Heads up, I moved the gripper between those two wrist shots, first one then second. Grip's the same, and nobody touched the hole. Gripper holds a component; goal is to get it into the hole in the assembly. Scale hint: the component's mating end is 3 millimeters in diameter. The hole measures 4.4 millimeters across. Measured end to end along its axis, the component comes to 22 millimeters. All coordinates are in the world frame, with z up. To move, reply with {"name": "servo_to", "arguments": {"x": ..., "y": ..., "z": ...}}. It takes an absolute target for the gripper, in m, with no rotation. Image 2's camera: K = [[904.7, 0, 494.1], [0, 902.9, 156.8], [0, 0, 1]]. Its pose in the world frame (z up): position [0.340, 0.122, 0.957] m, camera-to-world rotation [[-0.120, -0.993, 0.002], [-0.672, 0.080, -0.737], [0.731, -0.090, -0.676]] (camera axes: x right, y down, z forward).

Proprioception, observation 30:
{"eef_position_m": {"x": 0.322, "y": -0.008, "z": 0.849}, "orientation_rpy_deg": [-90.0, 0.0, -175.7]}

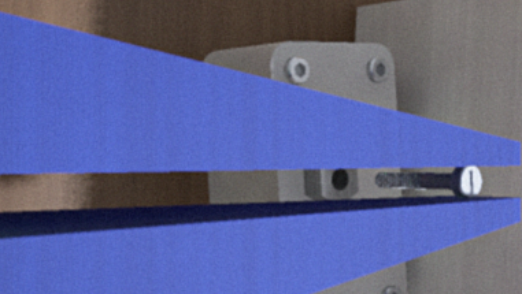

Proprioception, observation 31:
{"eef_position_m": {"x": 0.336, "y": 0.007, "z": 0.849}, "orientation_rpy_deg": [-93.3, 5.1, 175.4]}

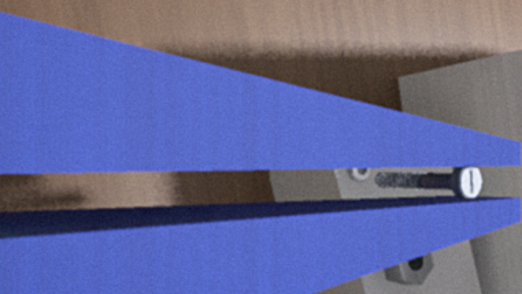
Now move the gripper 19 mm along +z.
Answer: {"name": "servo_to", "arguments": {"x": 0.336, "y": 0.007, "z": 0.868}}
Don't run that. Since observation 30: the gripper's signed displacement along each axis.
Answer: {"x": 0.014, "y": 0.015, "z": 0.000}
